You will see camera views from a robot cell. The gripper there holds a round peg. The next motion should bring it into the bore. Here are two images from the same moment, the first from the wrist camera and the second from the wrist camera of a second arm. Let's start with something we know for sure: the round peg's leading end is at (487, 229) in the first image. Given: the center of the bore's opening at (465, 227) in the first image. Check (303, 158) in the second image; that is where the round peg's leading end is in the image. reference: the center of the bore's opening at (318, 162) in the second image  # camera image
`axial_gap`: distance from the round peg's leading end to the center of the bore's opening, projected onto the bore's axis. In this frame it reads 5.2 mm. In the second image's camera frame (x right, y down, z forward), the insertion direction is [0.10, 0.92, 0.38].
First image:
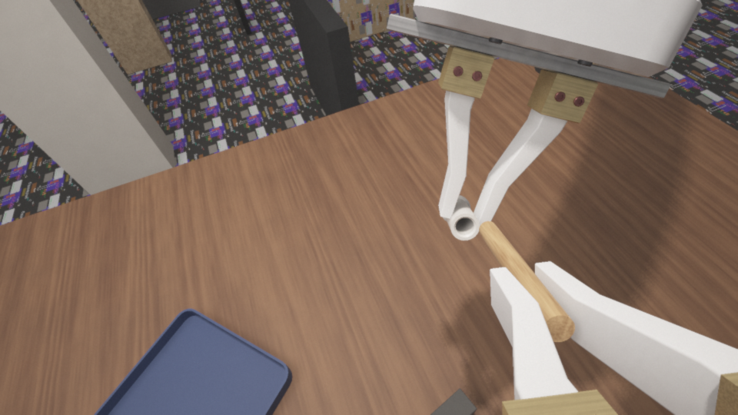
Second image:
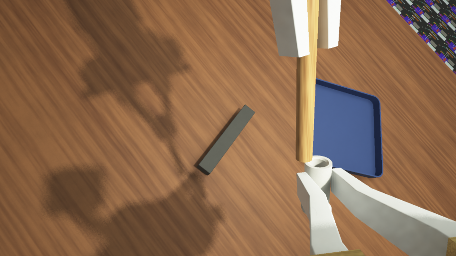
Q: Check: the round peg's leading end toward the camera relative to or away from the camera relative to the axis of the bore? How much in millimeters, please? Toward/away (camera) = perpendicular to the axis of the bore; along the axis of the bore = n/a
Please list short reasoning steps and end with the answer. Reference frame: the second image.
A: The second image: leading end at (303, 158), bore at (318, 162)
The first image: leading end at (487, 229), bore at (465, 227)
Let g be the gap along the axis, d the offset away from the second image's camera, and s the offset to the right in the second image
s ≈ -7.1 mm
In the second image it looks 1.2 mm out along the axis: 0.86 g + 0.52 d + 0.02 s = 1.2
In the first image it looks 8.5 mm across the axis (right is positive): -0.92 d - 0.39 s = 8.5
Solving: g = 5.3 mm, d = -6.2 mm
=> toward, 6.2 mm
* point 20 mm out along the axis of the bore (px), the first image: (473, 242)
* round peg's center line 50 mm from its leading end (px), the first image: (522, 278)
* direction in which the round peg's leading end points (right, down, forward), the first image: [0.06, -0.28, 0.96]
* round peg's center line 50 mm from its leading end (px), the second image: (306, 57)
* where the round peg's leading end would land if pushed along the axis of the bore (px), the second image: (303, 167)
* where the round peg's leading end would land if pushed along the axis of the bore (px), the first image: (485, 225)
